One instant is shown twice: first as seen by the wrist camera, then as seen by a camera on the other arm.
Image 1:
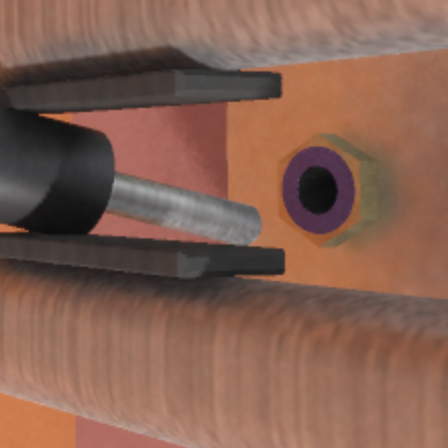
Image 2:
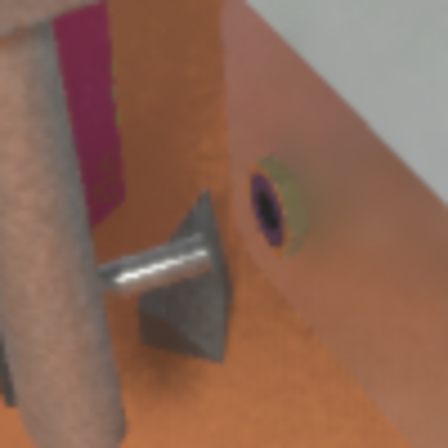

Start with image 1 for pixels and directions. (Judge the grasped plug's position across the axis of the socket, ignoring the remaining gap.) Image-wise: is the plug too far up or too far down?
Too far down

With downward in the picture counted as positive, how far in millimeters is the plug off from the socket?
+3.5 mm

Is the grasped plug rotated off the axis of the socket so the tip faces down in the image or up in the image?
Down

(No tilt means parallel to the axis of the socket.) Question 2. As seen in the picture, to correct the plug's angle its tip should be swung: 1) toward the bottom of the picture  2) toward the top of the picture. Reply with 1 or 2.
2

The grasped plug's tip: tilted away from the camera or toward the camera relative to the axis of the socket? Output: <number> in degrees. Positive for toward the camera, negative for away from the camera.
9
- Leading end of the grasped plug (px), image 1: (251, 227)
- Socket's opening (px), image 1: (317, 190)
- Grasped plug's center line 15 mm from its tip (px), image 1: (111, 192)
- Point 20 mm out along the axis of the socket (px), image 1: (154, 190)
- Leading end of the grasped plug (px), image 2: (211, 250)
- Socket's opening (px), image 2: (267, 210)
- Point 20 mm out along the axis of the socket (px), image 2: (96, 264)
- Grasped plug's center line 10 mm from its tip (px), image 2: (121, 278)
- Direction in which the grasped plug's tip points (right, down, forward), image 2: [0.95, -0.30, -0.02]
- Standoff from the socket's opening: 8.3 mm
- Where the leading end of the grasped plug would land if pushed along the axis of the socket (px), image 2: (282, 227)
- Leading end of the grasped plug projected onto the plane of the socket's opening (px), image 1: (317, 226)

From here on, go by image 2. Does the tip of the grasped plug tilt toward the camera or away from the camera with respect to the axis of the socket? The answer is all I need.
Toward

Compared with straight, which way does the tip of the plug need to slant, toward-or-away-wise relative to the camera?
Away from the camera
